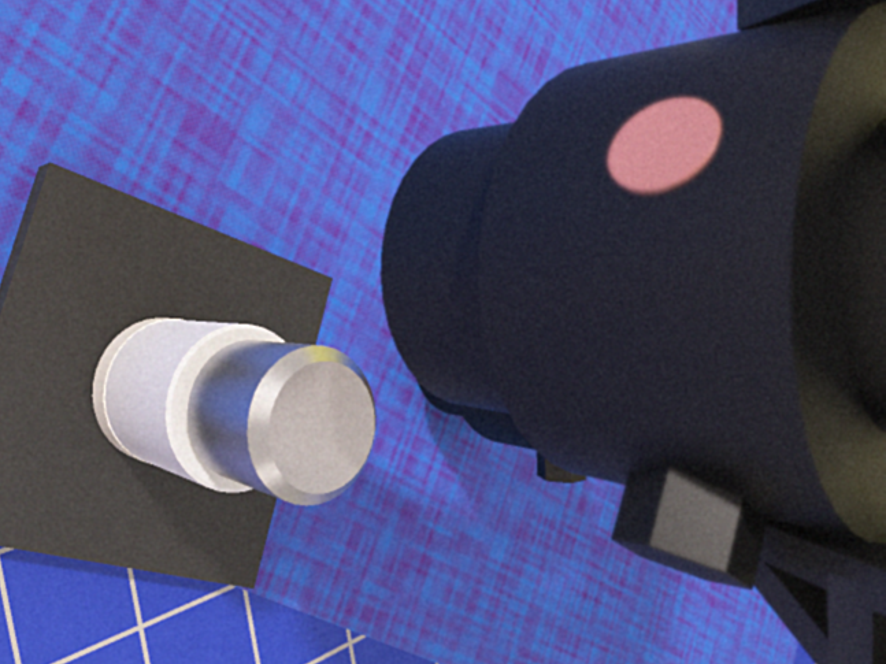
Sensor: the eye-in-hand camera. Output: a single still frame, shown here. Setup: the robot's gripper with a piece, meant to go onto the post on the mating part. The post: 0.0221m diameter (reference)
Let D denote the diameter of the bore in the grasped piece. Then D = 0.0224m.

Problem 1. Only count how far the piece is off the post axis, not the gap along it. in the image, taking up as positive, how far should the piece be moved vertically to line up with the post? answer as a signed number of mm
-21.7 mm
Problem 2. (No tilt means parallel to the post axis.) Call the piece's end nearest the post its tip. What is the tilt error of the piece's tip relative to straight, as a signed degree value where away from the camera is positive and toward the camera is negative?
-5°
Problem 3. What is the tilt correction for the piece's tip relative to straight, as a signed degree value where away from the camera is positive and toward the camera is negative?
+5°
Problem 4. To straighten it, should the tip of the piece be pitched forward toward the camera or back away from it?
The tip should be pitched back away from the camera.
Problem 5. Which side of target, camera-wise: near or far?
Far.
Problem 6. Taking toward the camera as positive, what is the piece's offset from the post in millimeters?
-2.2 mm
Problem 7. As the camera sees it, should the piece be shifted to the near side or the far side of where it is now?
the near side
